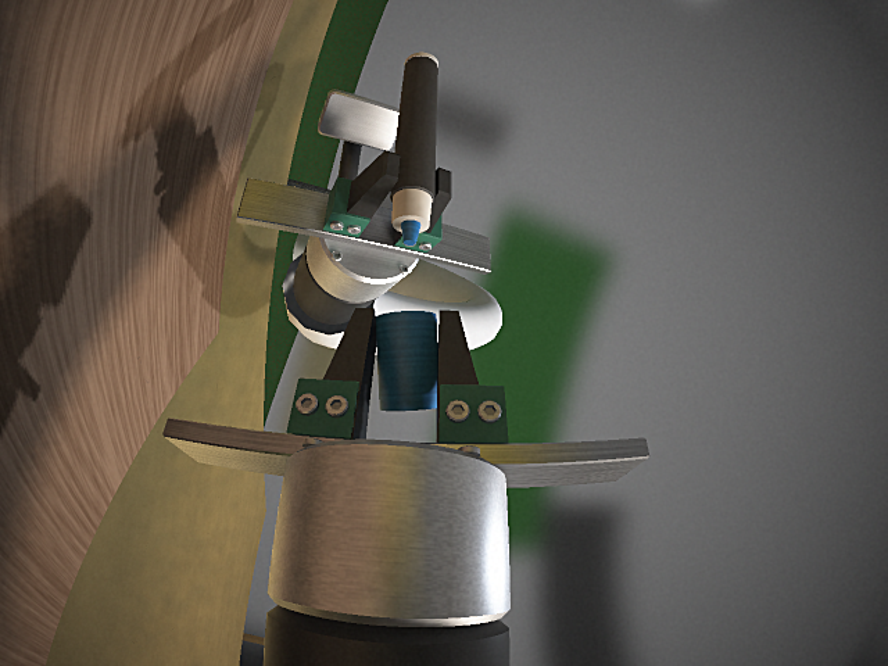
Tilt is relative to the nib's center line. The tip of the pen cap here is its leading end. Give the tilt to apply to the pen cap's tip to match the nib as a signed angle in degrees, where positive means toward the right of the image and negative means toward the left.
+5.0°
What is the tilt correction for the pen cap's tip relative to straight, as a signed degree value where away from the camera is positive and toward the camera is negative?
+7.0°
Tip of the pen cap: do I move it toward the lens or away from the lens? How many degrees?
Away from the lens, 7.0°
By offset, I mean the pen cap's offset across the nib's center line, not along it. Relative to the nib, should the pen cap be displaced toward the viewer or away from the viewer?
Away from the viewer
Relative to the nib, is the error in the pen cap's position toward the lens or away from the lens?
Toward the lens
